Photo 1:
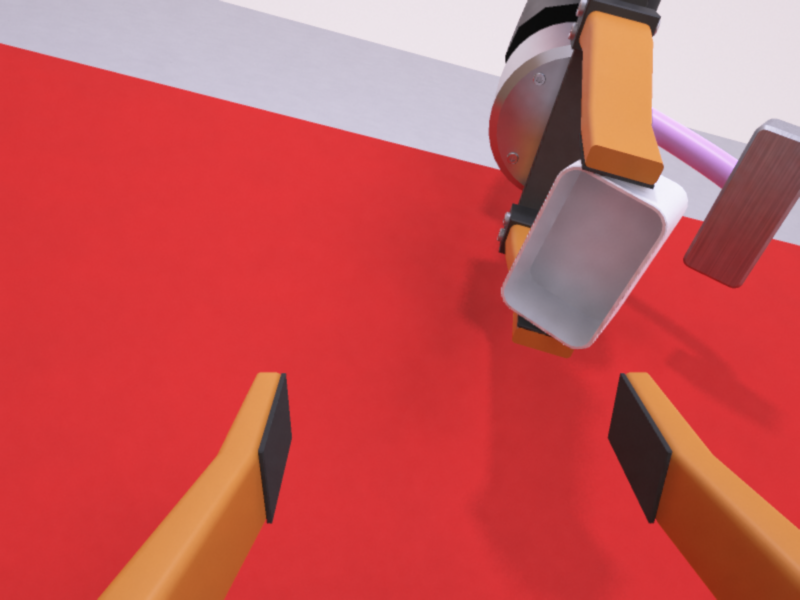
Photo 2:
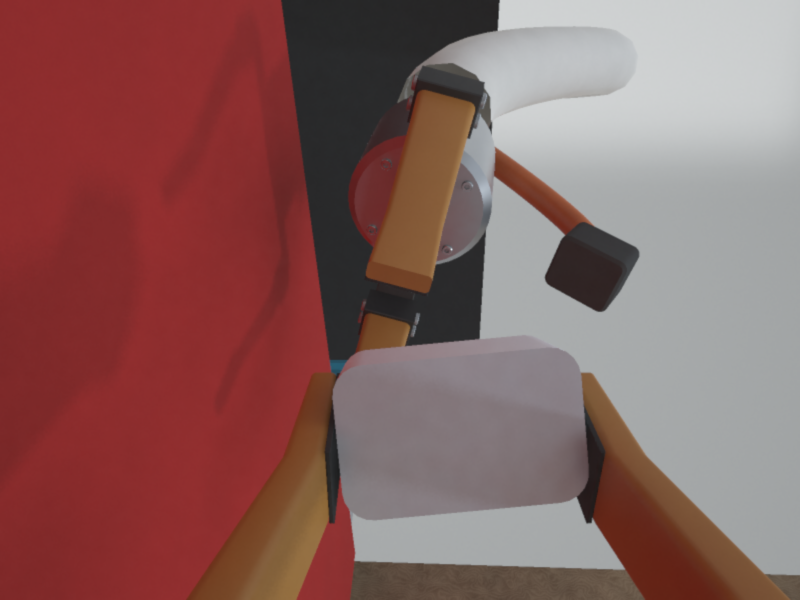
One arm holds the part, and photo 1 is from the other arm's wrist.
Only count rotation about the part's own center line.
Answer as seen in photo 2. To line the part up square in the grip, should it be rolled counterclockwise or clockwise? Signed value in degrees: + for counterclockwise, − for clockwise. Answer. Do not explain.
-5

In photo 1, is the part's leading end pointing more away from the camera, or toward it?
Toward
